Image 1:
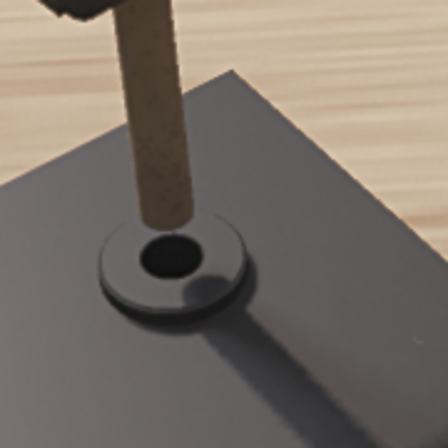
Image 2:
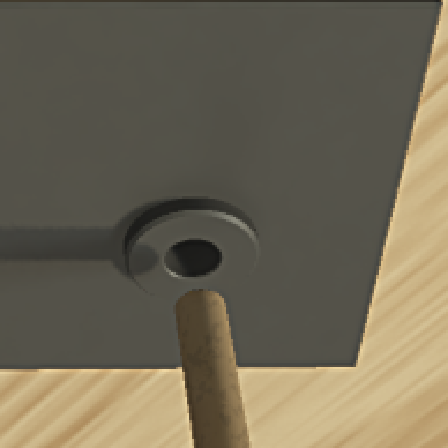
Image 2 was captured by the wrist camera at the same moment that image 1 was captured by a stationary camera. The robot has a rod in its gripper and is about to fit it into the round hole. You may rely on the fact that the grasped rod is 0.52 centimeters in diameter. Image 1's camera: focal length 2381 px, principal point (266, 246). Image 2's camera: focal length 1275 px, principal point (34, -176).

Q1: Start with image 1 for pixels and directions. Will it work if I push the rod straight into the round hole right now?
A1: Yes. It's lined up and straight, so slide it straight in.
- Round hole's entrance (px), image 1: (172, 256)
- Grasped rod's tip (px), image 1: (167, 216)
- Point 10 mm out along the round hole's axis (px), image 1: (163, 180)
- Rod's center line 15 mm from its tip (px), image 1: (152, 96)
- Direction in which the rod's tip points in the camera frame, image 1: [0.06, 0.70, 0.71]
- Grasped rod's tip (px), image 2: (198, 302)
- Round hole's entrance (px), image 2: (192, 259)
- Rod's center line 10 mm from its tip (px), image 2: (212, 389)
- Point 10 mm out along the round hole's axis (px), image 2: (205, 341)
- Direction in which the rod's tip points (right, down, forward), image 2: [-0.02, -0.52, 0.86]
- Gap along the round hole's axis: 5.4 mm
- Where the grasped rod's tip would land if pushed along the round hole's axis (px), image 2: (192, 259)
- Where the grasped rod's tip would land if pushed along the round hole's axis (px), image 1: (172, 257)
